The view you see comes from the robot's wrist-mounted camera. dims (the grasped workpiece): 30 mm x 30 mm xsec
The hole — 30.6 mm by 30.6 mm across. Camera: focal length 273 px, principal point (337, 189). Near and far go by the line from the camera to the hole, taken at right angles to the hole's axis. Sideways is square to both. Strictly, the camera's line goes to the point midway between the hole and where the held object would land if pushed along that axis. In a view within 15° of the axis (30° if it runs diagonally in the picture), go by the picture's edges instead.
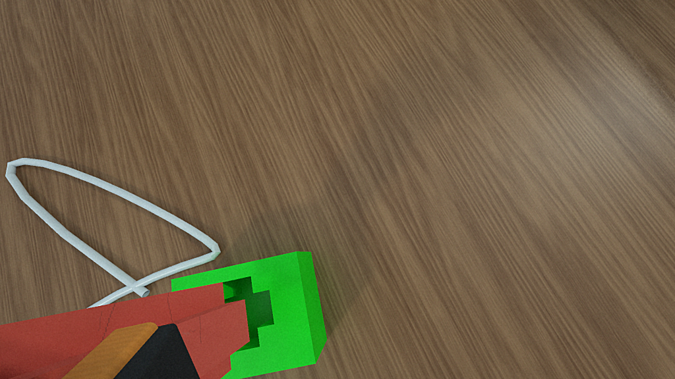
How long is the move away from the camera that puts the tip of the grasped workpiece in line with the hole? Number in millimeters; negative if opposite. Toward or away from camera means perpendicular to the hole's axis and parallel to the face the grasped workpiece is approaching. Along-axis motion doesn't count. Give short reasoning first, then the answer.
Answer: Leading end at (208, 328), hole at (239, 313)
Gap along the axis ≈ 25.4 mm
Pushed straight in, it lands at (239, 313)
Its miss has a component of 0.1 px closer to the camera
Scale that way ≈ 2.18 px/mm
Offset = 0.1 / 2.18 = 0.0 mm
Final answer: 0.0

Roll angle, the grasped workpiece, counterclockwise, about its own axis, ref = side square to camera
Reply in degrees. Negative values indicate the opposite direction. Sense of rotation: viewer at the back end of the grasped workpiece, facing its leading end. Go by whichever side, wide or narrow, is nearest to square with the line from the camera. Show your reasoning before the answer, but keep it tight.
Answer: Across its leading end, its midline runs from (204, 285) to (212, 373)
Square to the camera, that would run from (196, 288) to (220, 370)
So it's rolled about 12° clockwise
Final answer: -12
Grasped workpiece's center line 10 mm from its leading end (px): (191, 336)
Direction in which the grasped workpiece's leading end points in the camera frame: [0.11, 0.23, 0.97]
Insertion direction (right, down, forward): [0.11, 0.23, 0.97]
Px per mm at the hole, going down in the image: 2.3
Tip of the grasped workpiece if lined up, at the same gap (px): (208, 328)
